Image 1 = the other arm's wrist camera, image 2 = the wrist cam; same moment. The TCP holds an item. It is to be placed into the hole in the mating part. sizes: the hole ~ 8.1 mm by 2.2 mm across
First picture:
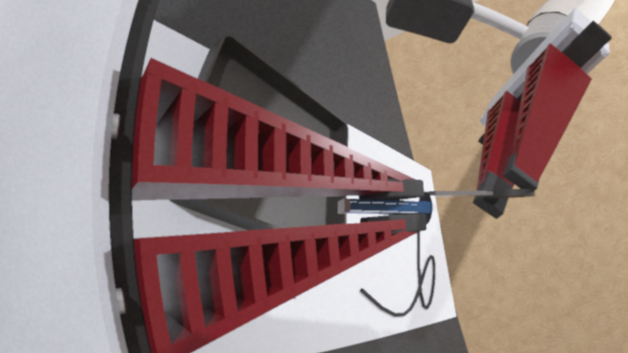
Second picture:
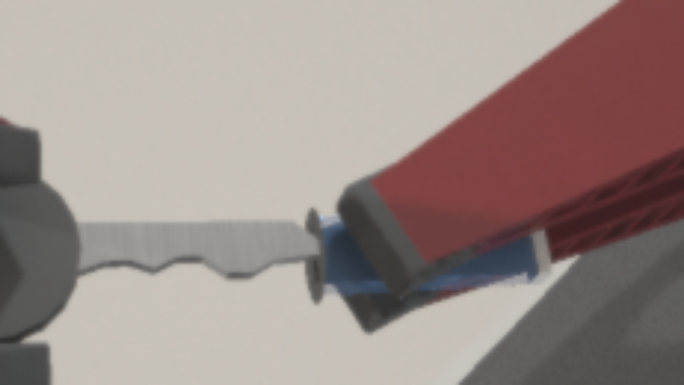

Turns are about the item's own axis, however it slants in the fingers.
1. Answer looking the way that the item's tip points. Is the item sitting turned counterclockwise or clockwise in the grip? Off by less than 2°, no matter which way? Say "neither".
counterclockwise
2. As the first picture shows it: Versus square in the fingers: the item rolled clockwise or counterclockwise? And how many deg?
24° clockwise
